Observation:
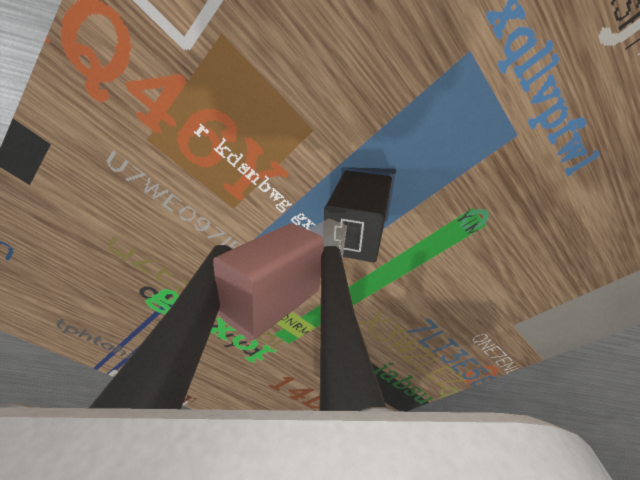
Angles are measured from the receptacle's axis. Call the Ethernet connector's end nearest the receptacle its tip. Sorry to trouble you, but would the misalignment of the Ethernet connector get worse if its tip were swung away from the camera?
Yes

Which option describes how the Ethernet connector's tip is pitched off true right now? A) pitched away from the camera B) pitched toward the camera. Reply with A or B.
A

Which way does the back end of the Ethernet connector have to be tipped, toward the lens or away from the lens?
Away from the lens

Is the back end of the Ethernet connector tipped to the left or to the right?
left

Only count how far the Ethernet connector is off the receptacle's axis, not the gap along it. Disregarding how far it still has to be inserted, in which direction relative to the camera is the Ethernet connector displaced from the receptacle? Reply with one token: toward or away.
toward

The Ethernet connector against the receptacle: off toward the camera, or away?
toward the camera

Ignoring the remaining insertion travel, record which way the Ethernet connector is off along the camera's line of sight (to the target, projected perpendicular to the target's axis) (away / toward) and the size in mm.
Toward, 9.0 mm

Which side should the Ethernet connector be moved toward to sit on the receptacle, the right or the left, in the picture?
right
